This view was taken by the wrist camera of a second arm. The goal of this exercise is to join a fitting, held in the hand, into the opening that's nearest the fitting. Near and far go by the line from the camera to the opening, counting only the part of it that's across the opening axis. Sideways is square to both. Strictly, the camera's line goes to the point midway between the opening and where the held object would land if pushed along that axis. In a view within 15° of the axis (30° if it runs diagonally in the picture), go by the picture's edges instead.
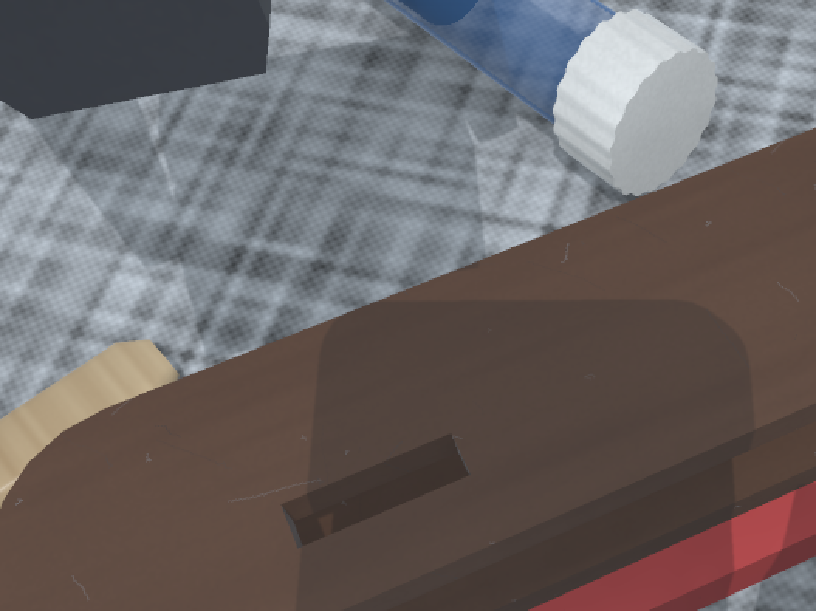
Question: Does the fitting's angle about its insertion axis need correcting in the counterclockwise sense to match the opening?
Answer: Yes.
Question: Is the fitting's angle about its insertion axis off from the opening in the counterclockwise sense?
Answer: No.
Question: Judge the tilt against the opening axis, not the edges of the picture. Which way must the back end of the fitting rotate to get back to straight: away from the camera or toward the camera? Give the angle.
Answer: Toward the camera, 8°
